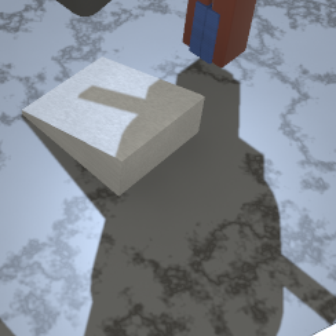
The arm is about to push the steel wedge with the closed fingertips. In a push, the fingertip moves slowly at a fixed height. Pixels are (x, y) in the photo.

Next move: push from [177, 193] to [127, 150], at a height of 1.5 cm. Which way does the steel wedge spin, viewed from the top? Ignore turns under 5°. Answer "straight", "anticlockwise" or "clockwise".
clockwise
